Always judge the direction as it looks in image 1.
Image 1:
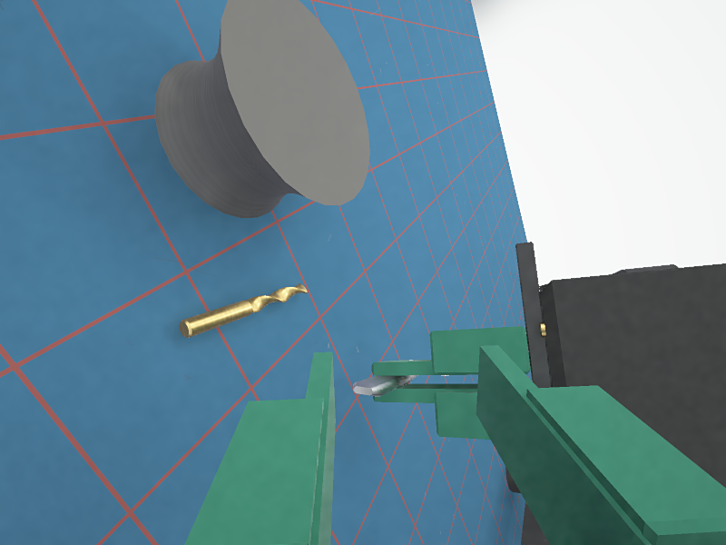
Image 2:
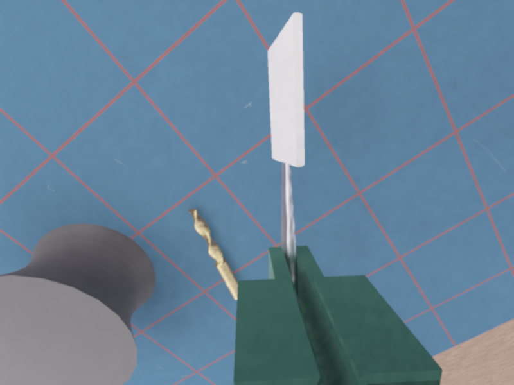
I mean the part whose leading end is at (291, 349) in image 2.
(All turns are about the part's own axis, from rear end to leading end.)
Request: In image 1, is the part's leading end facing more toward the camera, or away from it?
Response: Toward
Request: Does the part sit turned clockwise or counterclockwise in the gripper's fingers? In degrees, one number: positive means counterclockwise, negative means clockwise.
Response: -7
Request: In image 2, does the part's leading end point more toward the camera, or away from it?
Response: Away
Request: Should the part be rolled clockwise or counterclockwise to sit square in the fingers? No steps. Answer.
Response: Counterclockwise
